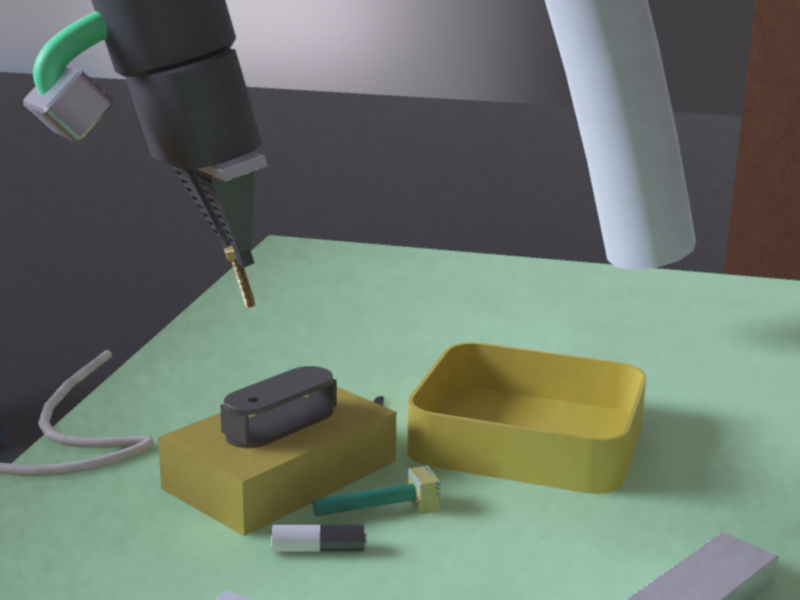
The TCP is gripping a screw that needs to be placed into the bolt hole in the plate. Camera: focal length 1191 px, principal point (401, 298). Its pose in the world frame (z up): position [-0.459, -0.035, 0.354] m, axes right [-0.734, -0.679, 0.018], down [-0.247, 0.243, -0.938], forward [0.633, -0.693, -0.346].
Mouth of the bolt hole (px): (253, 399)
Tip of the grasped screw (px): (251, 305)
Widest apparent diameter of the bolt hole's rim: 12 px
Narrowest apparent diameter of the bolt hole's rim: 5 px
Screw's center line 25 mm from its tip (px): (238, 265)
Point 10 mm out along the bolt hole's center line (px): (253, 384)
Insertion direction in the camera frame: [-0.02, 0.94, 0.35]
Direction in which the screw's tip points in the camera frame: [0.23, 0.90, 0.37]
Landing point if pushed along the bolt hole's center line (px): (253, 399)
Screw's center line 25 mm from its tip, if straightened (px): (250, 263)
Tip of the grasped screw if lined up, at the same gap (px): (251, 305)
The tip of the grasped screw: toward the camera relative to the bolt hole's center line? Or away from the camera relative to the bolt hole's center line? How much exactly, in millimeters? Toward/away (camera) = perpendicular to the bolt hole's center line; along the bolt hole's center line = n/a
0.0 mm
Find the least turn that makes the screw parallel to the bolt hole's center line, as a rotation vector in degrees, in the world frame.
[11, -9, 0]
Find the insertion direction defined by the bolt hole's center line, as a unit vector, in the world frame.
[0.00, 0.00, -1.00]
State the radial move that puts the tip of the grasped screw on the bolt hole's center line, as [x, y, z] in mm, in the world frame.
[0.0, 0.0, 0.0]
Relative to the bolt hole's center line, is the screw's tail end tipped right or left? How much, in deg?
Left, 15 degrees
